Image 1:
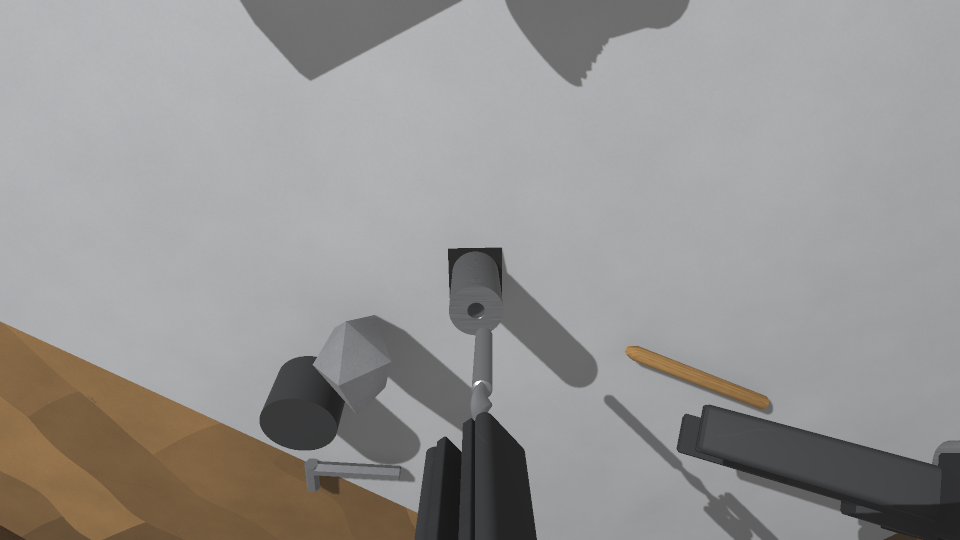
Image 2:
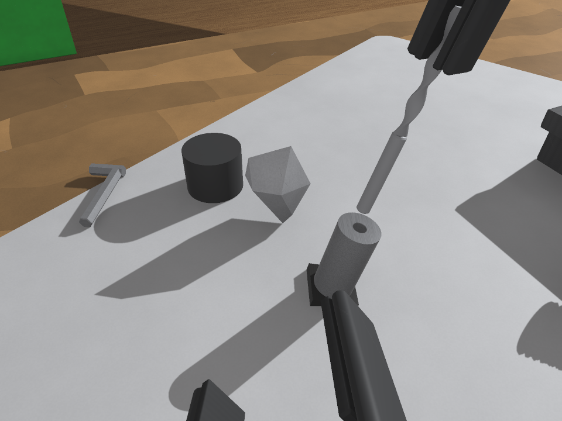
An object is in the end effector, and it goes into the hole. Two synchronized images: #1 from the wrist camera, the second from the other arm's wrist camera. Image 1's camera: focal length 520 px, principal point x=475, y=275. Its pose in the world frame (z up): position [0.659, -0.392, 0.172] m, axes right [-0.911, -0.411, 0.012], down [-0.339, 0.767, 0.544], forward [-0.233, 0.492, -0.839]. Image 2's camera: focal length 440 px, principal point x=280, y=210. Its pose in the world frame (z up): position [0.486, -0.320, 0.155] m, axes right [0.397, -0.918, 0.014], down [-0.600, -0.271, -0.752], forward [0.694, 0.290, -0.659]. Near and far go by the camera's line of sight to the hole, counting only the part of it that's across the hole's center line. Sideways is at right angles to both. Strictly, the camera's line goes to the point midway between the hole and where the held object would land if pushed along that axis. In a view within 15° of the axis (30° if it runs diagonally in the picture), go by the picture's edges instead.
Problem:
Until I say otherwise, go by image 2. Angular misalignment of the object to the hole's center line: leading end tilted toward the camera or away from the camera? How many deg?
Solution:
Toward, 3°
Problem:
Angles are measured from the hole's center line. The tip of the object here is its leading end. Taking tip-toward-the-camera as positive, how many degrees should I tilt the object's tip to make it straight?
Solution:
-3 degrees
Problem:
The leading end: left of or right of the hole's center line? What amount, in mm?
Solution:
Left, 1.9 mm
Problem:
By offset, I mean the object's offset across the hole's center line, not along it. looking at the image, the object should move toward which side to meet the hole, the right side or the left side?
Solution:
the right side
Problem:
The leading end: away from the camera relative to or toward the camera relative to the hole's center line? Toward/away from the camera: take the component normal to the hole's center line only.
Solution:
Toward
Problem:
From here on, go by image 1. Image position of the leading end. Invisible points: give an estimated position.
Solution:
x=483, y=334
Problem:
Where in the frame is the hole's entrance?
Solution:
x=476, y=310
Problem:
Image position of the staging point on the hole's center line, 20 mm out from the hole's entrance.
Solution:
x=476, y=339
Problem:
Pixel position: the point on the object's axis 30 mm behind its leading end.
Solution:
x=482, y=384
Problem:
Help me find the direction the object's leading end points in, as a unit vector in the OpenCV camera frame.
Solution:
[0.03, -0.32, 0.95]
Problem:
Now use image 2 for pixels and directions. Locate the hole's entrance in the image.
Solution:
x=359, y=227
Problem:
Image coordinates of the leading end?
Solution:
x=362, y=210
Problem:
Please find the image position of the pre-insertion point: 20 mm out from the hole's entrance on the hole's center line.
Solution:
x=378, y=188
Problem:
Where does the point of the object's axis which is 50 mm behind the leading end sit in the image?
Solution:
x=423, y=86
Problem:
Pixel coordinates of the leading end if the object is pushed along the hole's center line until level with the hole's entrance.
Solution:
x=353, y=230
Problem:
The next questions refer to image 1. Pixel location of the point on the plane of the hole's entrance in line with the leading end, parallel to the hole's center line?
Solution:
x=483, y=319
